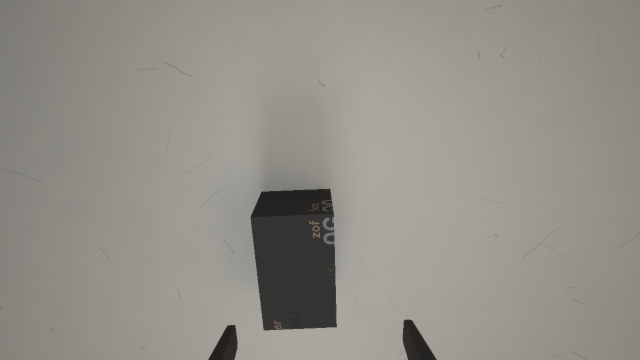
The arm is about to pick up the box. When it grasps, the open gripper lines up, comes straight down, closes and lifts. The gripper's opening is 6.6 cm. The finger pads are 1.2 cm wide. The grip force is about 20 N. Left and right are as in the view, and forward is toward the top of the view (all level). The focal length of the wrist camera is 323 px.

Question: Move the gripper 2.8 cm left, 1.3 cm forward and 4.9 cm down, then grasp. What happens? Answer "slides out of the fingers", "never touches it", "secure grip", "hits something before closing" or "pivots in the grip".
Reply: hits something before closing
